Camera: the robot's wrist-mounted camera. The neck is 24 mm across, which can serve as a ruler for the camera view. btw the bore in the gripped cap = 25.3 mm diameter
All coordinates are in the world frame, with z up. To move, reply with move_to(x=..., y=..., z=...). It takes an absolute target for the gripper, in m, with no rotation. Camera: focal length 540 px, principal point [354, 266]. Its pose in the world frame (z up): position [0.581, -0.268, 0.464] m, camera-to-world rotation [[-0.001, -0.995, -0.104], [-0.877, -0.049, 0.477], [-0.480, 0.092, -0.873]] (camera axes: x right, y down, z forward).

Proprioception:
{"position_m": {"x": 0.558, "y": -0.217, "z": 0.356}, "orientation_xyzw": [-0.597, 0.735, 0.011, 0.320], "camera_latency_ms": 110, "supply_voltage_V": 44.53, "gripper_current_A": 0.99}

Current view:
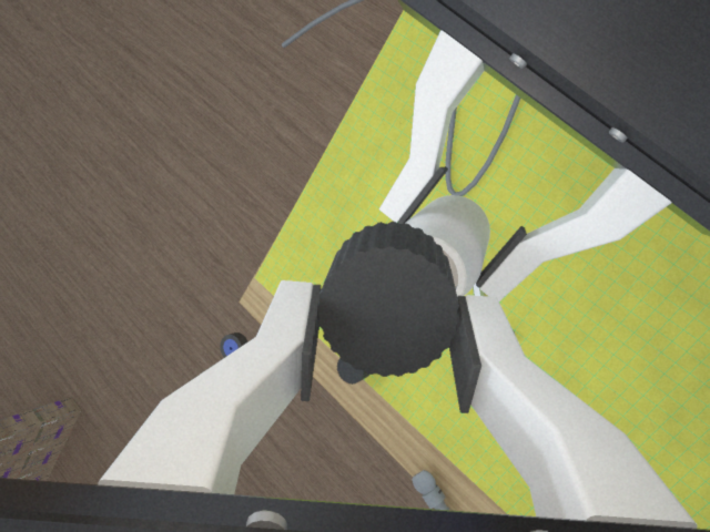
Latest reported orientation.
[-0.597, 0.735, 0.011, 0.320]
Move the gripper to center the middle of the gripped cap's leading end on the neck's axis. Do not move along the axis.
move_to(x=0.554, y=-0.221, z=0.354)
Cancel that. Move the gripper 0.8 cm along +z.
move_to(x=0.558, y=-0.217, z=0.364)
